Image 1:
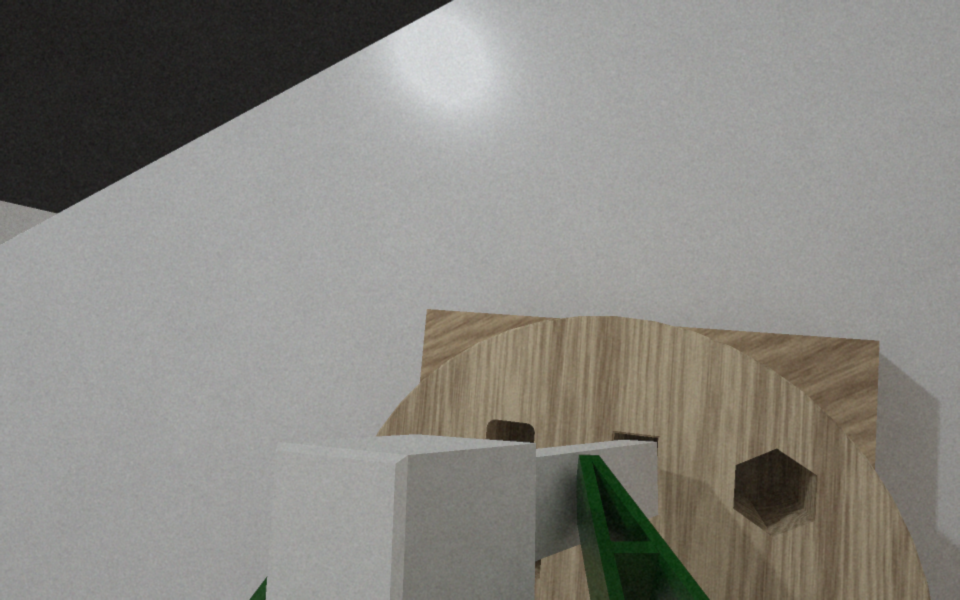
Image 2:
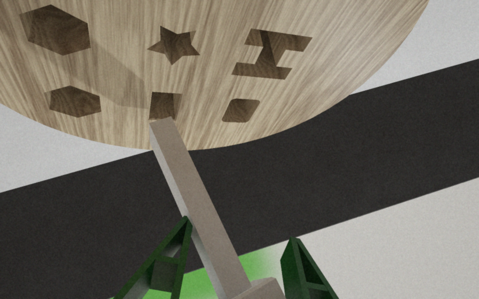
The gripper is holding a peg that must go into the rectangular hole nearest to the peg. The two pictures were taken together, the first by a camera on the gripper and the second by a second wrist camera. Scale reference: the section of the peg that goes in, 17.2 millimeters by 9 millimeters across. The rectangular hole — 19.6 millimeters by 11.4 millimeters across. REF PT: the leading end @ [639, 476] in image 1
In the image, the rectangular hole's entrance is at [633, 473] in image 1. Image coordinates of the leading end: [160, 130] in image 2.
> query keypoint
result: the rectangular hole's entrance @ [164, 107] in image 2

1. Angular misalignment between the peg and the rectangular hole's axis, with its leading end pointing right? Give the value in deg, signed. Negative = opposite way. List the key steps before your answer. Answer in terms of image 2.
Leading end at [160, 130]
50 mm back along its center line: [211, 243]
If it were straight, that would be at [165, 255]
The difference has a component of 47.6 px right
At about 2.86 px/mm, that's 47.6 / 2.86 = 16.6 mm
Its back end leans asin(16.6 / 50) = 19° that way, so its leading end points left
Final answer: -19
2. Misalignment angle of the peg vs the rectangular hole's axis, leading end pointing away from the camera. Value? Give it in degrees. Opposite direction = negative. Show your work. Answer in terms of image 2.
If it were straight, the peg would be seen about 60° from end-on
It's seen about 64° from end-on
Its back end leans 64 - 60 = 4° away from the camera, so its leading end points towards the camera
Final answer: -4
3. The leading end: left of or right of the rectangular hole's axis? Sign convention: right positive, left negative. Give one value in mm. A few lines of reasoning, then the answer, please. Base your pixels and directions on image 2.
Leading end at [160, 130], rectangular hole at [164, 107]
Gap along the axis ≈ 10.5 mm
Pushed straight in, it lands at [159, 108]
Its miss has a component of 5.2 px left
Scale that way ≈ 2.42 px/mm
Offset = 5.2 / 2.42 = 2.1 mm
Final answer: -2.1
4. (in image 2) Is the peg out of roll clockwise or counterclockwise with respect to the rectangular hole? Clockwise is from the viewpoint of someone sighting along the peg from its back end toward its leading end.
counterclockwise
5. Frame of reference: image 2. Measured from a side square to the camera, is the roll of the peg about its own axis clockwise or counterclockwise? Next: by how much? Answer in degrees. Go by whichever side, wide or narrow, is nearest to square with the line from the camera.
clockwise, 11°
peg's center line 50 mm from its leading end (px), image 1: [535, 500]
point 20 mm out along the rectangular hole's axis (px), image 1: [628, 486]
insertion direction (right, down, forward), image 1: [0.28, 0.10, 0.95]
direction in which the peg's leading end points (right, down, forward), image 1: [0.59, 0.13, 0.80]
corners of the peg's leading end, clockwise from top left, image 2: [148, 123], [171, 116], [169, 136], [149, 142]
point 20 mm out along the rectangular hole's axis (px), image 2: [166, 149]
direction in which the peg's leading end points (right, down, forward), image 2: [-0.45, -0.85, 0.28]
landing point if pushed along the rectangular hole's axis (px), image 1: [641, 469]
